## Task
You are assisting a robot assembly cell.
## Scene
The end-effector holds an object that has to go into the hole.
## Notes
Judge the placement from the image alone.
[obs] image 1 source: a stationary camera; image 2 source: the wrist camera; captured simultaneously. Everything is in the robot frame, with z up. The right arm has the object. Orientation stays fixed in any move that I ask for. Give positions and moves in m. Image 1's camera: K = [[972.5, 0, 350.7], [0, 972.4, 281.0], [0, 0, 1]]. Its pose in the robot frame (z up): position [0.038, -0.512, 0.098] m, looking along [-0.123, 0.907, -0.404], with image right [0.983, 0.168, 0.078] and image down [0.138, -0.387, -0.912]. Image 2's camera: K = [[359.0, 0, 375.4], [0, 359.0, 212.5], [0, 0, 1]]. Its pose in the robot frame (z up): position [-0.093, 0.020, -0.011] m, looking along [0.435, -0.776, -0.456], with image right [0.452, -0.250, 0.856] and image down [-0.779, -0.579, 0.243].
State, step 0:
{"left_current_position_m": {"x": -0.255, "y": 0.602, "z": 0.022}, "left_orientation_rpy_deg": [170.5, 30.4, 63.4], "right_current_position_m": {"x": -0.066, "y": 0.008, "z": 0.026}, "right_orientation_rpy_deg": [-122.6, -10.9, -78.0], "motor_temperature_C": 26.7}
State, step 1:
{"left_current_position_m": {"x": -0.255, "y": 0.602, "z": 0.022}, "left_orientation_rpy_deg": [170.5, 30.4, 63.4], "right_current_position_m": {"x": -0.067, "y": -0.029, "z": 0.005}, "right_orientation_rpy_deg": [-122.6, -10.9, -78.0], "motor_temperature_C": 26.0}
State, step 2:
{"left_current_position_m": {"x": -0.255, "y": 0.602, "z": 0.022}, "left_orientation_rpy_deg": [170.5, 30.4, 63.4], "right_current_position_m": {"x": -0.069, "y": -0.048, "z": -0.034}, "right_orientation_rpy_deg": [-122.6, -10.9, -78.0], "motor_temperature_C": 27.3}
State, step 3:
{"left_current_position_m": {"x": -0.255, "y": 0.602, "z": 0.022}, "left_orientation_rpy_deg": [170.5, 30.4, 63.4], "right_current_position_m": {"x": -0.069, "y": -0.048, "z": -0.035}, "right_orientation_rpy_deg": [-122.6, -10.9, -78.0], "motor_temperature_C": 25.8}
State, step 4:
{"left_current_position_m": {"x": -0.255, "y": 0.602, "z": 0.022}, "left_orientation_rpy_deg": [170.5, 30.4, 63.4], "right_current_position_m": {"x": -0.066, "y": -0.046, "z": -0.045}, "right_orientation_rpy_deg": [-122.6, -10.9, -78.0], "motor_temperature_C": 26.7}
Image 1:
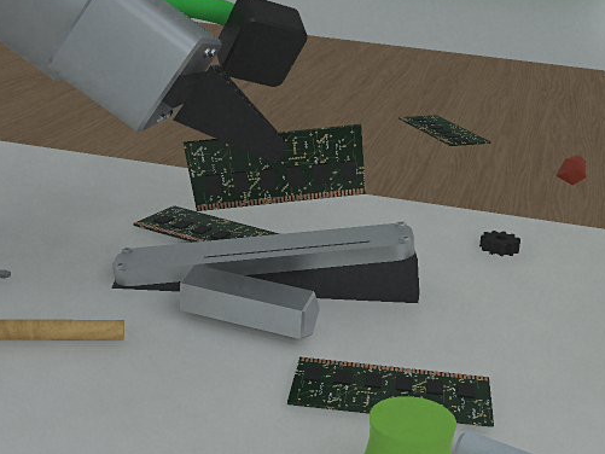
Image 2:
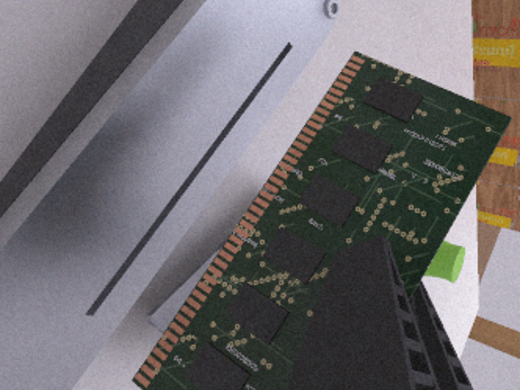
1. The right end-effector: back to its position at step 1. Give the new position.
{"x": -0.067, "y": -0.029, "z": 0.005}
